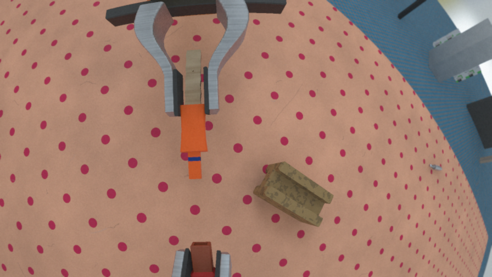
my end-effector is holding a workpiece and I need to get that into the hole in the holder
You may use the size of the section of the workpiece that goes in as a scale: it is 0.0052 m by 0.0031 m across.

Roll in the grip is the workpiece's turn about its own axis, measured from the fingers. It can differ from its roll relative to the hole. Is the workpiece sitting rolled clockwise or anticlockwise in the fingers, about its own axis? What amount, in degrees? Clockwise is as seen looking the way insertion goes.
Hard to tell from this view: probably between 33° clockwise and 6° anticlockwise. I'd look again from closer, or from another side.
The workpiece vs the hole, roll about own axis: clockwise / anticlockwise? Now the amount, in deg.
Can't tell exactly from this view: probably between 22° clockwise and 17° anticlockwise. A closer look or another angle would help.
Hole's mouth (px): [200, 243]
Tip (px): [195, 178]
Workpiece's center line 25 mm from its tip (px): [193, 122]
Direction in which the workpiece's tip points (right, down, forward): [0.06, 0.99, -0.14]
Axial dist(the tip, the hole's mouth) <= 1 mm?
No
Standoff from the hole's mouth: 29.2 mm
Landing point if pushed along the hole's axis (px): [200, 243]
